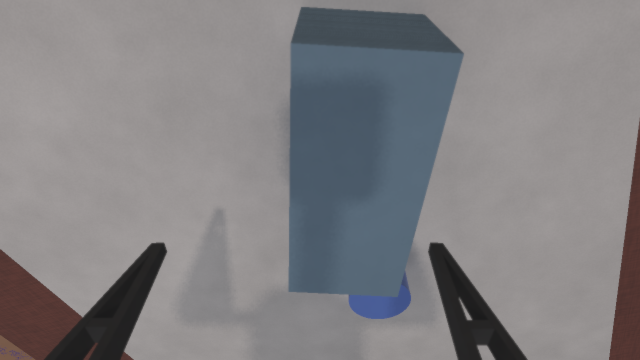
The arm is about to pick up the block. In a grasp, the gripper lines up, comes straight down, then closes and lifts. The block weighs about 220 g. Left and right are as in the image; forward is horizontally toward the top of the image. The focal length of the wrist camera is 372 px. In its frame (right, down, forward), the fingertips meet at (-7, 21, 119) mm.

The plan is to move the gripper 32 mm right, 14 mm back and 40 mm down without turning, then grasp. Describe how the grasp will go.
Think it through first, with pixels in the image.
Open fingertips: (280, 203) and (477, 202)
Their height above the table: 29 mm
Way in: clear.
The fingers overlap it by 22 mm from their tips.
Width at the pads: 46 mm
Once gripped, the pads press on it head-on.
Weight: about 220 g
Center of mass: (352, 161), 19 mm horizontally from the middle of where it's gripped
The pads can hold that.
Answer: It's held firmly, and lifts cleanly.
